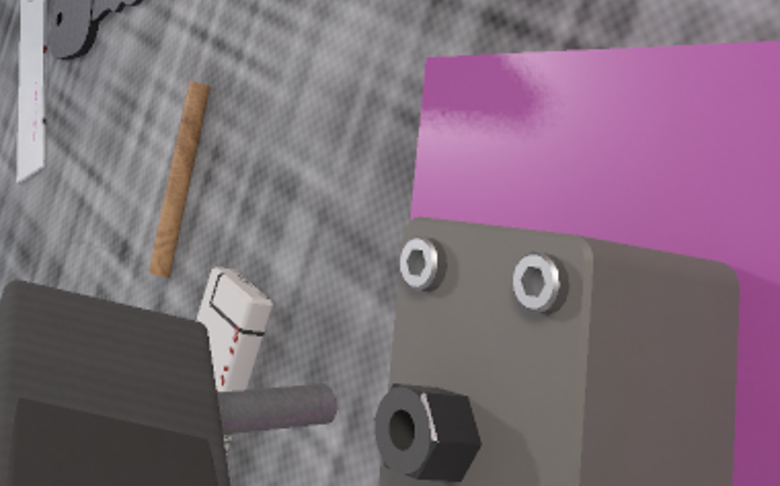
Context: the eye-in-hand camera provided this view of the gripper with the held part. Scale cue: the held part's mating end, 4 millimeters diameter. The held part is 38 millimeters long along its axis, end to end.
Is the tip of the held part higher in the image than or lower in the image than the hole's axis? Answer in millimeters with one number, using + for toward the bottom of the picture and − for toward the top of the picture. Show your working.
Tip at (329, 403), hole at (402, 430)
Gap along the axis ≈ 11.7 mm
Pushed straight in, it lands at (413, 410)
Its miss has a component of 20.3 px toward the top of the picture
Scale that way ≈ 9.79 px/mm
Offset = 20.3 / 9.79 = 2.1 mm
Final answer: -2.1
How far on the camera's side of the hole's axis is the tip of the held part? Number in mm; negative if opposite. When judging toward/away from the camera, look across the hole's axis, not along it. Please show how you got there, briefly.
Tip at (329, 403), hole at (402, 430)
Gap along the axis ≈ 11.7 mm
Pushed straight in, it lands at (413, 410)
Its miss has a component of 11.6 px nearer to the camera
Scale that way ≈ 6.31 px/mm
Offset = 11.6 / 6.31 = 1.8 mm
Final answer: 1.8
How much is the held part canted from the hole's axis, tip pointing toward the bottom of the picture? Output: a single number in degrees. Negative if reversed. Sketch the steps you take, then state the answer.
Tip at (329, 403)
10 mm back along its center line: (251, 410)
If it were straight, that would be at (251, 396)
The difference has a component of 14.4 px toward the bottom of the picture
At about 10.53 px/mm, that's 14.4 / 10.53 = 1.4 mm
Its tail end leans asin(1.4 / 10) = 8° that way, so its tip points toward the top of the picture
Final answer: -8
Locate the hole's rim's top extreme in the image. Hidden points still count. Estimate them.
(402, 409)
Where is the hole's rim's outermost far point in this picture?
(389, 428)
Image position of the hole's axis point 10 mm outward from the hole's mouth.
(330, 424)
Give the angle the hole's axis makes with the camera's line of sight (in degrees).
48
